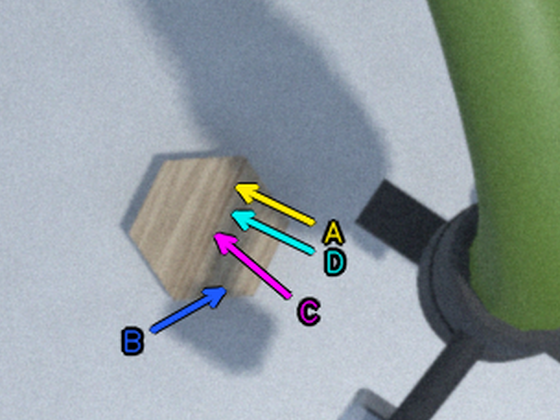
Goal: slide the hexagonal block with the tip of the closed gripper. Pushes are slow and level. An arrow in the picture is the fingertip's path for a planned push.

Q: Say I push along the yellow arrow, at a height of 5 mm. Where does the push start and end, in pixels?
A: From (311, 222) to (239, 187)

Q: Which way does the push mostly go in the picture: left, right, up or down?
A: left

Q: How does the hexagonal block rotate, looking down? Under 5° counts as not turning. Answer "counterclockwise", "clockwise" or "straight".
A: counterclockwise
